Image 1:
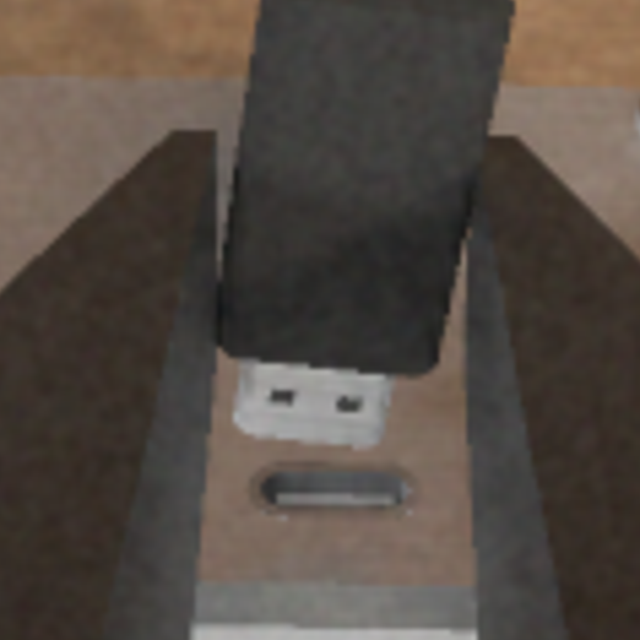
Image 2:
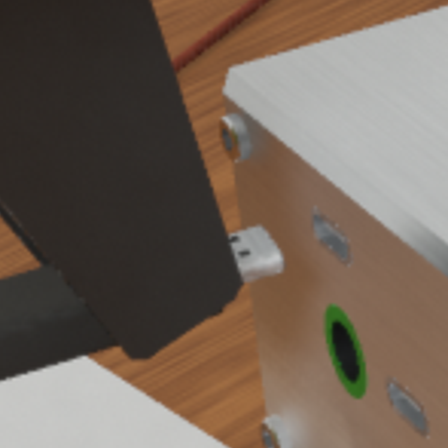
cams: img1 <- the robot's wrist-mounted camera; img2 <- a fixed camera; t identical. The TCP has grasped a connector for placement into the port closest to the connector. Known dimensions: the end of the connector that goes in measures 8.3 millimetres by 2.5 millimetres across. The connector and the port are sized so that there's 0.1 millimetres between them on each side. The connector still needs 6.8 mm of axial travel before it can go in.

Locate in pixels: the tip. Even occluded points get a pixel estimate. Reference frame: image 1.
(308, 428)

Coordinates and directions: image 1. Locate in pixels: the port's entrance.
(334, 490)

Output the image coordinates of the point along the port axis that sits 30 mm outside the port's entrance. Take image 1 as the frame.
(341, 87)

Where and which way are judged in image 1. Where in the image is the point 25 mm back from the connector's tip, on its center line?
(374, 64)

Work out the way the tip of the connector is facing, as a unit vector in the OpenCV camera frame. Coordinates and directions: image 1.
[-0.15, 0.73, 0.67]

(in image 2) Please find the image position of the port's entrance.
(330, 236)

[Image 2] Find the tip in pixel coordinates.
(273, 247)

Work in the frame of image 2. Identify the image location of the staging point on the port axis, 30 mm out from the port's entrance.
(51, 323)

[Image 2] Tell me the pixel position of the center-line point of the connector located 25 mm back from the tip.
(29, 321)

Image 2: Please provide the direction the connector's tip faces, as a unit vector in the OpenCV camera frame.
[0.89, -0.26, 0.38]

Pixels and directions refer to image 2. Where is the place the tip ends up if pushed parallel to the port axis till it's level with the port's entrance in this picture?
(335, 228)

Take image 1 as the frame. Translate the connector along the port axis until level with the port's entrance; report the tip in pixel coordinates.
(307, 509)

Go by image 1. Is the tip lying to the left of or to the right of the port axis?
Left

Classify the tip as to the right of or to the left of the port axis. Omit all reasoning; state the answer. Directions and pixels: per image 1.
Left

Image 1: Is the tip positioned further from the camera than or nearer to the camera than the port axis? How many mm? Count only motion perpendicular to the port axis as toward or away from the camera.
Nearer, 1.5 mm
